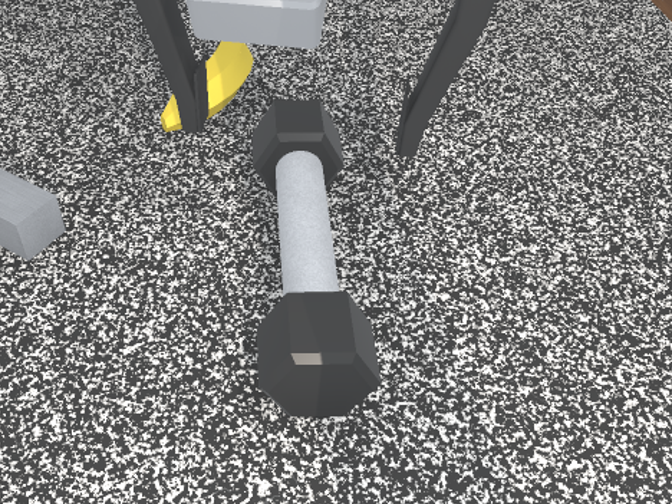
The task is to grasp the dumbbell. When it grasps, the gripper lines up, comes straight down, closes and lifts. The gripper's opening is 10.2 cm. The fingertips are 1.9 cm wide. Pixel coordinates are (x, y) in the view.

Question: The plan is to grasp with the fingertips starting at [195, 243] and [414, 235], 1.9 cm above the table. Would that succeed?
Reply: Yes.
